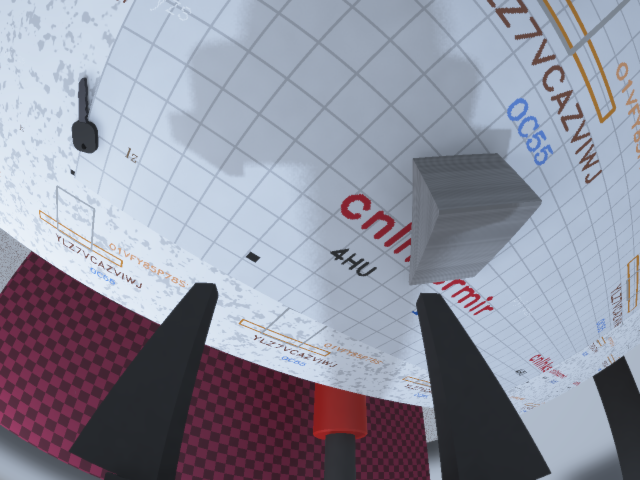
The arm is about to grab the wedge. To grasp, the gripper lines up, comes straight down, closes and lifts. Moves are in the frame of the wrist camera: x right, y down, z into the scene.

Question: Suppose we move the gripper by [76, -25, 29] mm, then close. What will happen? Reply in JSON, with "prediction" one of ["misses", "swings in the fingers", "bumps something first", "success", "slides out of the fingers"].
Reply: {"prediction": "success"}
